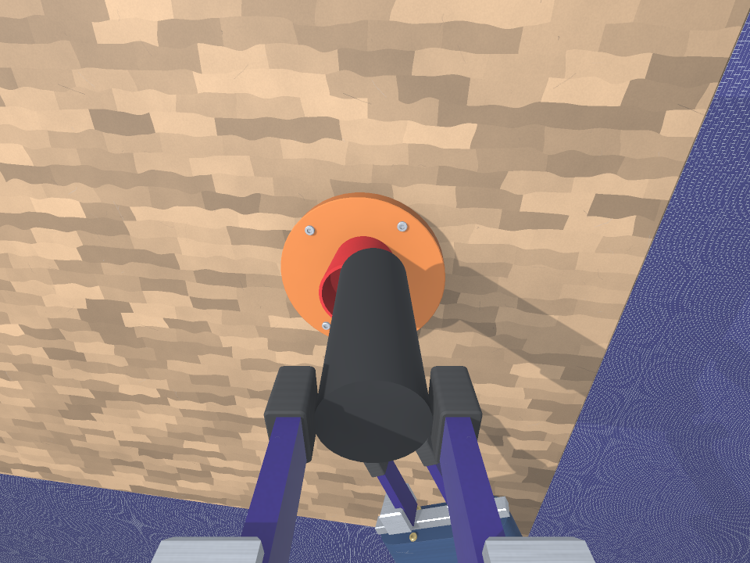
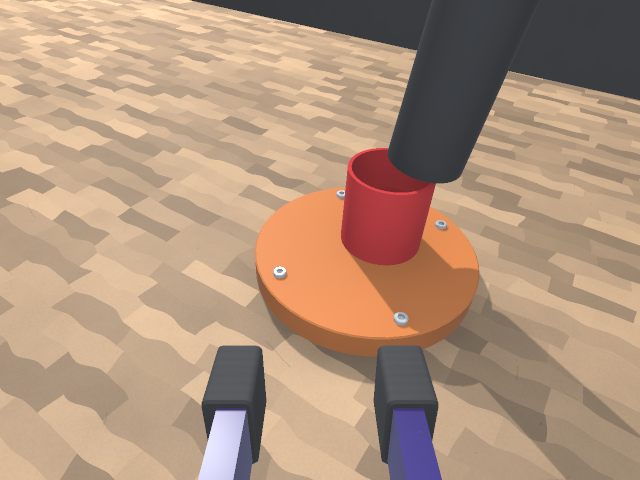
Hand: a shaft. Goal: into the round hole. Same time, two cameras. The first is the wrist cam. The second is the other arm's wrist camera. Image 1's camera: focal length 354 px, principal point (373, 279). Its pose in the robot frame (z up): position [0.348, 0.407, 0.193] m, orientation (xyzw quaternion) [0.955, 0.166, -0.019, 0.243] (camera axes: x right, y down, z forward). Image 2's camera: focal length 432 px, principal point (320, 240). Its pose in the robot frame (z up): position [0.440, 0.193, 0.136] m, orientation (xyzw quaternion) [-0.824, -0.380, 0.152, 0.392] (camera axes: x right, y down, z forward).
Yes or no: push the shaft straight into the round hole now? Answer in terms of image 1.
No. Swing the shaft's back end 7 deg left, pivoting on its tip. Move the shaft 0.0060 m left and 0.0133 m to the far side. Then slide it straight in.
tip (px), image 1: (373, 278)
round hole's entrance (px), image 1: (354, 296)
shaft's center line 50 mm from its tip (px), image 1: (373, 348)
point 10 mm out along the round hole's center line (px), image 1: (351, 307)
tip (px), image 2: (424, 160)
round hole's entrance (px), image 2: (392, 169)
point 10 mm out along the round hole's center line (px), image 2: (396, 146)
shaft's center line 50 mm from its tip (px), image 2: (472, 31)
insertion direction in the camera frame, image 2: [-0.05, 0.76, 0.65]
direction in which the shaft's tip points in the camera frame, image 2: [-0.14, 0.71, 0.69]
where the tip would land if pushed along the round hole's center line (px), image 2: (423, 164)
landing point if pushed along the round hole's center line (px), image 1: (373, 277)
